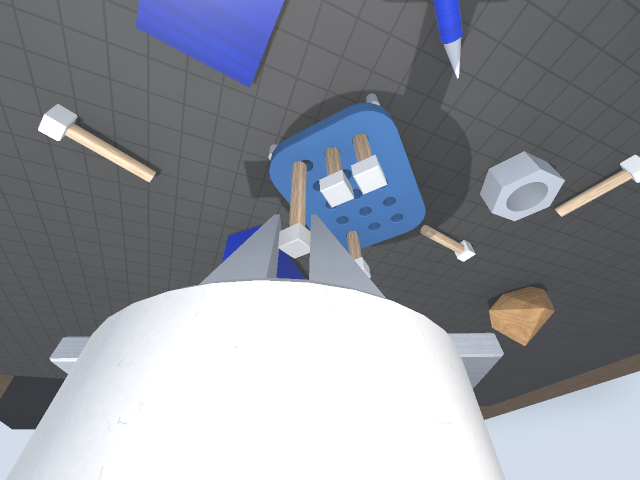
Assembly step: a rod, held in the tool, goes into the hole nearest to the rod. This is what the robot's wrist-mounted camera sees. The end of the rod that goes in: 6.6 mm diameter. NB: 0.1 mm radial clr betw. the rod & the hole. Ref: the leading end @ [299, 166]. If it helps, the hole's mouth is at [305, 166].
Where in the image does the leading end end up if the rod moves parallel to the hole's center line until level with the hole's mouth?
[299, 163]

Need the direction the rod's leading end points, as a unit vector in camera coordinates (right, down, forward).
[-0.02, -0.81, 0.58]

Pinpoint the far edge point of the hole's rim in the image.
[305, 172]

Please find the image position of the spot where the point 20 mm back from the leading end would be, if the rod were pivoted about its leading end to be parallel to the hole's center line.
[299, 194]

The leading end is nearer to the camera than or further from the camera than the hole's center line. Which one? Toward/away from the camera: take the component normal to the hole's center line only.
Nearer

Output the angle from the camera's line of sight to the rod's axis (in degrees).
42

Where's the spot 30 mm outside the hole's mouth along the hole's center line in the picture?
[306, 209]

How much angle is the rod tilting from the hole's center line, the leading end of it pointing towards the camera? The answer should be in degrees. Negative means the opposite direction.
7

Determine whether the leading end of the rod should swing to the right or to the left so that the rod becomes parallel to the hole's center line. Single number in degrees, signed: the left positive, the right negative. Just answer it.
1

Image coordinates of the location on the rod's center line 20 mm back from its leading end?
[298, 198]

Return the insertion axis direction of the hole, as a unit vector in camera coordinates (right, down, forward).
[-0.05, -0.73, 0.68]
